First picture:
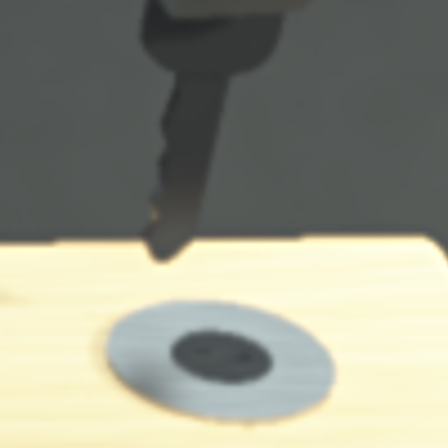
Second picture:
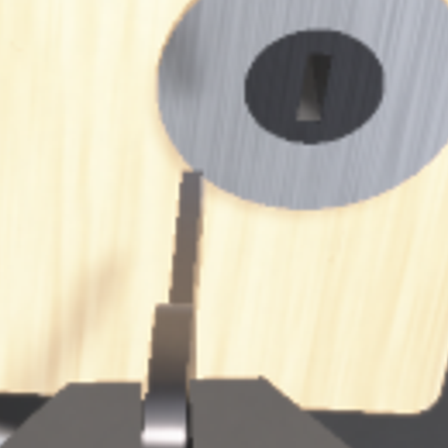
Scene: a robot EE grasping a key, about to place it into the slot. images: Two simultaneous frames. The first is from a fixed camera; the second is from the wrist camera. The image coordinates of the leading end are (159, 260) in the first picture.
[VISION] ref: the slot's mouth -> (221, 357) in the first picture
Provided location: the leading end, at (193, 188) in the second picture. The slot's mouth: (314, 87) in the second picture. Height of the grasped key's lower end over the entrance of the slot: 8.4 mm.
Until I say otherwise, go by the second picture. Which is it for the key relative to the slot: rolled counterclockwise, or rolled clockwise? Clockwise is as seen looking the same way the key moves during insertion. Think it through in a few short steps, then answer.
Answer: Across its leading end, its midline runs from (183, 188) to (204, 188)
Matched to the slot, that would run from (183, 187) to (204, 190)
So it's rolled about 7° counterclockwise
Answer: Counterclockwise
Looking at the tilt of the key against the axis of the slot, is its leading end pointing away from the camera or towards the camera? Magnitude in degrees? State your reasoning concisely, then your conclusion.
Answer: If it were straight, the key would be seen about 39° from end-on
It's seen about 32° from end-on
Its tail end leans 39 - 32 = 7° towards the camera, so its leading end points away from the camera
Answer: 7 degrees away
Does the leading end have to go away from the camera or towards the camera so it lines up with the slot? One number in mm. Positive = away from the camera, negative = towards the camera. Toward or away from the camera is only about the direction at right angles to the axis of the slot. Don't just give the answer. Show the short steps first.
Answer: The second picture: leading end at (193, 188), slot at (314, 87)
The first picture: leading end at (159, 260), slot at (221, 357)
Let g be the gap along the axis, d the offset away from the second picture's camera, and s the offset to the right in the second picture
s ≈ -12.3 mm
In the second picture it looks 7.9 mm out along the axis: 0.59 g + 0.81 d + 0.05 s = 7.9
In the first picture it looks 11.6 mm out along the axis: 0.85 g - 0.26 d - 0.45 s = 11.6
Solving: g = 8.5 mm, d = 4.3 mm
Answer: -4.3
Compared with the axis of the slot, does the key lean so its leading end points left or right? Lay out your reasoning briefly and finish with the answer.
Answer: Leading end at (193, 188)
30 mm back along its center line: (177, 384)
If it were straight, that would be at (205, 416)
The difference has a component of 23.9 px left
At about 12.22 px/mm, that's 23.9 / 12.22 = 2.0 mm
Its tail end leans asin(2.0 / 30) = 4° that way, so its leading end points right
Answer: Right
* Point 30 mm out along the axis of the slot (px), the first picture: (250, 162)
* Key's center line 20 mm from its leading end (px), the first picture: (189, 125)
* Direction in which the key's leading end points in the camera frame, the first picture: [-0.12, 0.91, 0.39]
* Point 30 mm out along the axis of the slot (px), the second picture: (343, 295)
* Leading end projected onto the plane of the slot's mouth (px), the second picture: (191, 135)
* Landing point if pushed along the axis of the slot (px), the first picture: (151, 313)
